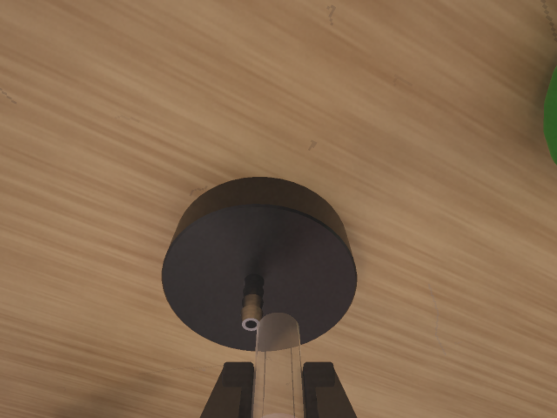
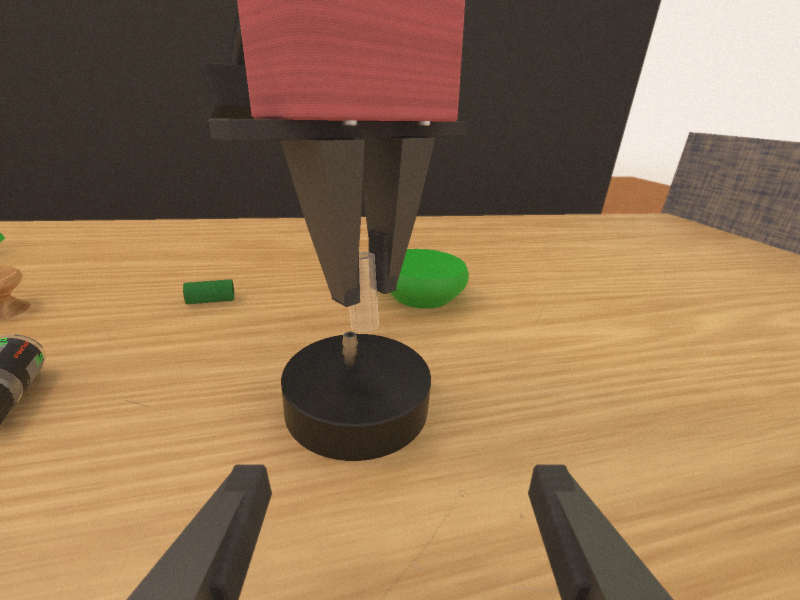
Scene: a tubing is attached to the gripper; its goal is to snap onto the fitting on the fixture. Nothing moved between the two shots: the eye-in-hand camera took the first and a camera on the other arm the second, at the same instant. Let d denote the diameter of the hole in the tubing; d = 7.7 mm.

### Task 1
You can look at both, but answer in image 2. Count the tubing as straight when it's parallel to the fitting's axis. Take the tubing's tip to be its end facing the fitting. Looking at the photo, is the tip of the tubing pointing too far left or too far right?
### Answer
It's pointing too far right.

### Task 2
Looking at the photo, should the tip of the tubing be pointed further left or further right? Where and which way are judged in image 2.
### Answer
It should be pointed further left.

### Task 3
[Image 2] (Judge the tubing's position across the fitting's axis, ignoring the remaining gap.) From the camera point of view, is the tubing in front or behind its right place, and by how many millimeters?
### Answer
Behind, 4.8 mm

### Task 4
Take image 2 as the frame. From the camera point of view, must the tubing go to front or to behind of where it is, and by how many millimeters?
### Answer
To front, 4.8 mm

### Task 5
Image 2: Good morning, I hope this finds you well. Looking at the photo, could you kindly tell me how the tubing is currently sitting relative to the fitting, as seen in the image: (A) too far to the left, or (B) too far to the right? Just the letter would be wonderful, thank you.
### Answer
B

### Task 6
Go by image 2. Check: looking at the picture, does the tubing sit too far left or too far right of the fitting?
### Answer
Too far right

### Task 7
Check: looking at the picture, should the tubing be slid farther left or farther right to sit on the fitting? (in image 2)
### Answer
Farther left

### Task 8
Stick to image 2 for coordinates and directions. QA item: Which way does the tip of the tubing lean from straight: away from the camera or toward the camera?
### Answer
The tip leans 6.4° toward the camera.

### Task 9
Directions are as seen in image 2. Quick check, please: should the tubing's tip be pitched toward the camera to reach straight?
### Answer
No

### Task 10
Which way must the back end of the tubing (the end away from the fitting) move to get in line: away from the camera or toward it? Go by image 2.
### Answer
Toward it
